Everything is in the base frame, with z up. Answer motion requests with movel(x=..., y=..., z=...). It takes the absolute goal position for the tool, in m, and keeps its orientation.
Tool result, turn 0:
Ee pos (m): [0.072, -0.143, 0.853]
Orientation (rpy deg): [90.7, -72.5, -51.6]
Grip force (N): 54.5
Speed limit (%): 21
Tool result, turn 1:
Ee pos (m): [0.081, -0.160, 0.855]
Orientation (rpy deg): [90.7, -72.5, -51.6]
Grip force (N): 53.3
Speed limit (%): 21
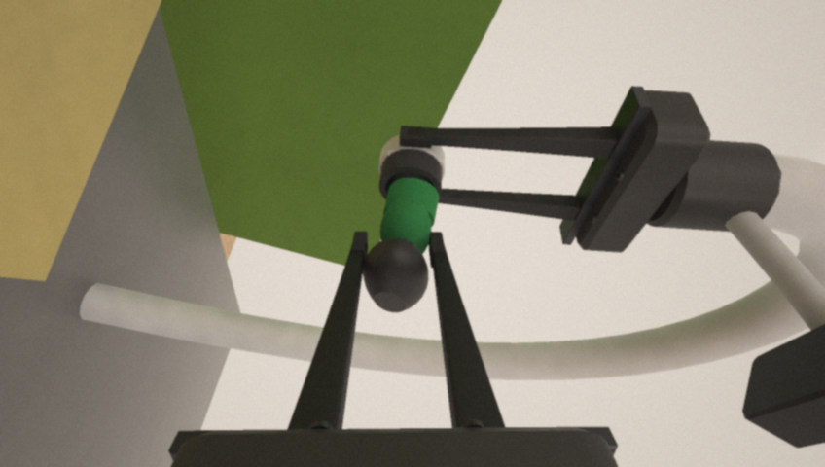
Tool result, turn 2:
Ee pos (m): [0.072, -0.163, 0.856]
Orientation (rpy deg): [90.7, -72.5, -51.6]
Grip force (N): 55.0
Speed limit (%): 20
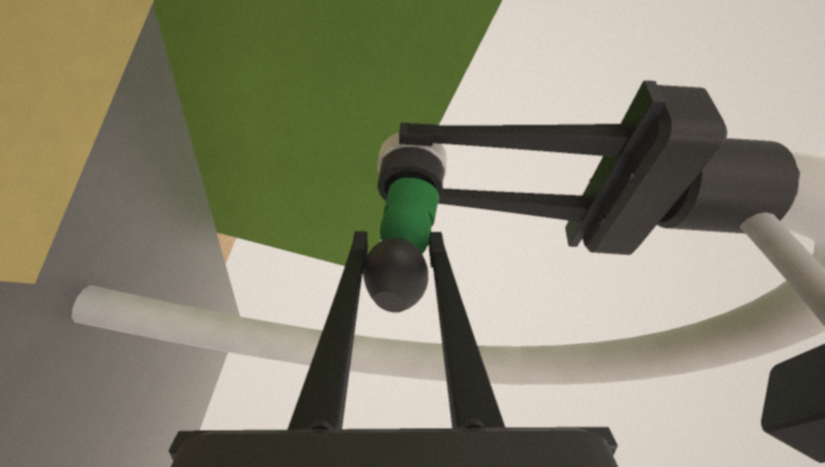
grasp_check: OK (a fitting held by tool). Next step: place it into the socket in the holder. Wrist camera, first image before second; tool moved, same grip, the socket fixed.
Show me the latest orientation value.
[90.7, -72.5, -51.6]

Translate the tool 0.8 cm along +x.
movel(x=0.080, y=-0.163, z=0.856)

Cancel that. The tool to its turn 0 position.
movel(x=0.072, y=-0.143, z=0.853)
